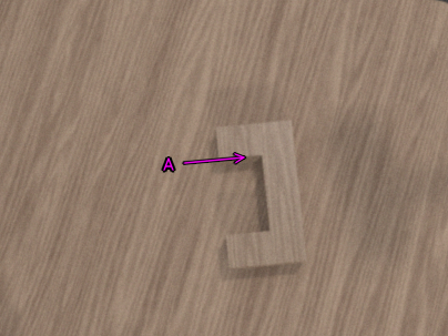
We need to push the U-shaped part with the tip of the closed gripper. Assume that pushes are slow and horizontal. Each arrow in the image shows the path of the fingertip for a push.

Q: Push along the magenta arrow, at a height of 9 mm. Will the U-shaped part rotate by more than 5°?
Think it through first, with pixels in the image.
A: The push goes from (184, 163) to (243, 157).
In the image, it goes mostly right.
The center of mass is at (267, 194).
The push's line passes above the center of mass.
Pushing right, above the center of mass, turns it clockwise.
Answer: Yes
